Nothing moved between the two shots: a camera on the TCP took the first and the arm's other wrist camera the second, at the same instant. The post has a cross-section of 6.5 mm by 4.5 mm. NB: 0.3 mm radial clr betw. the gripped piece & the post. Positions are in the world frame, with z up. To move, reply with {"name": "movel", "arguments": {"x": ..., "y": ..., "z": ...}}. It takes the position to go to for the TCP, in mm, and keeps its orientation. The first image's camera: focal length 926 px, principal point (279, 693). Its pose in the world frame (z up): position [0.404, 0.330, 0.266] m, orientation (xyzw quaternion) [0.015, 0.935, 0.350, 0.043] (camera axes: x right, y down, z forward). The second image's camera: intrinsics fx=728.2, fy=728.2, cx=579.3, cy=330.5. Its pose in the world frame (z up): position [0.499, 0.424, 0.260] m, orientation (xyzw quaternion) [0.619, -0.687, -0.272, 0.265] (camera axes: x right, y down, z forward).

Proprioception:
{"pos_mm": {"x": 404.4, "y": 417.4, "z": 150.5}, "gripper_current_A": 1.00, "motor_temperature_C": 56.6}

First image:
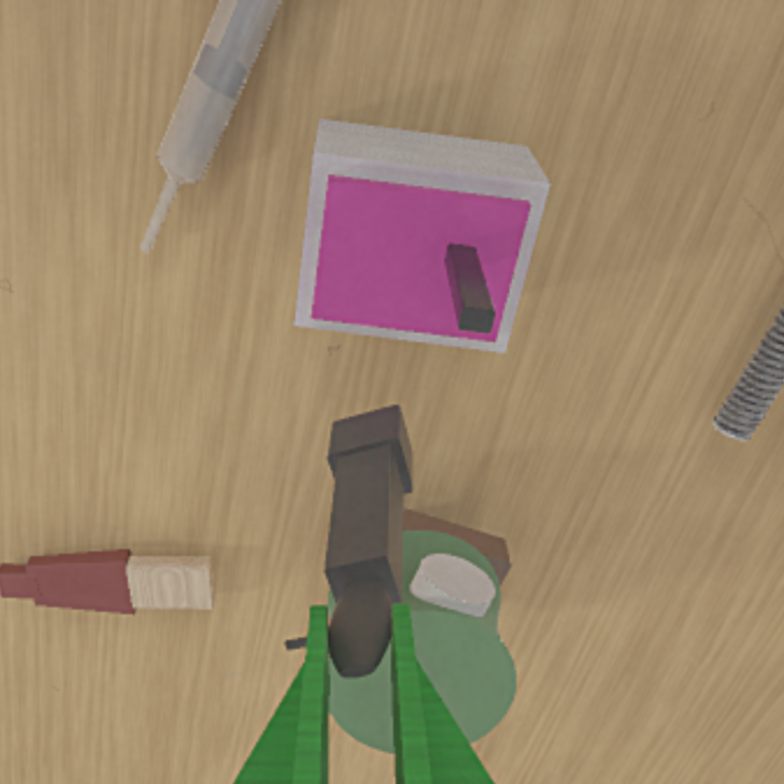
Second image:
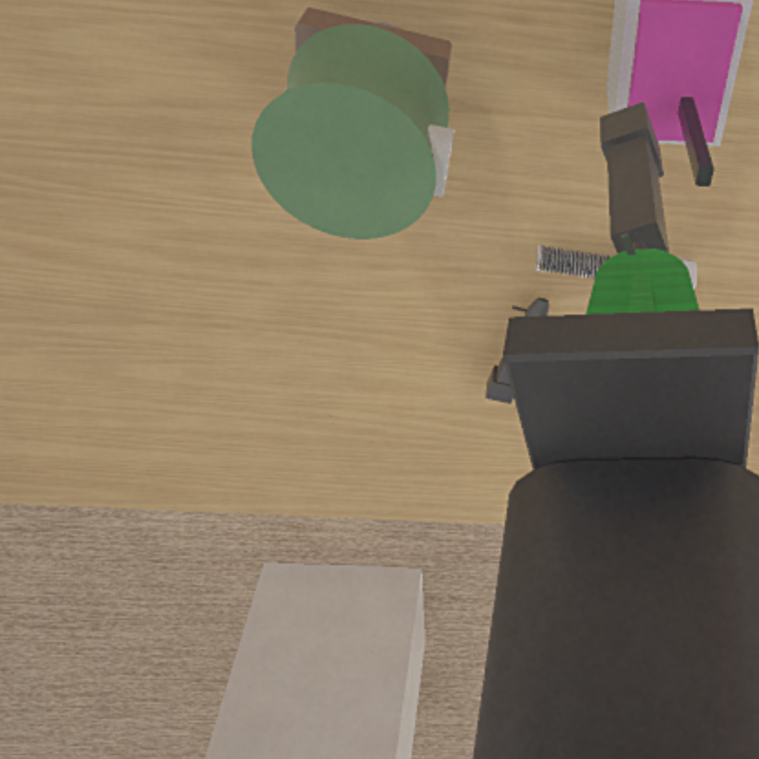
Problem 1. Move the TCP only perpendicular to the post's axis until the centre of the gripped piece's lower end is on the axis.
{"name": "movel", "arguments": {"x": 384.7, "y": 396.7, "z": 150.5}}

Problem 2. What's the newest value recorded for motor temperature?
56.6 C

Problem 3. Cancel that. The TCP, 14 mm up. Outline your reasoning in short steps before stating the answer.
Now at {"x": 404.4, "y": 417.4, "z": 150.5}
Move by {"x": 0.0, "y": 0.0, "z": 14.0}
x: 404.4 + 0.0 = 404.4
y: 417.4 + 0.0 = 417.4
z: 150.5 + 14.0 = 164.5
So: {"name": "movel", "arguments": {"x": 404.4, "y": 417.4, "z": 164.5}}
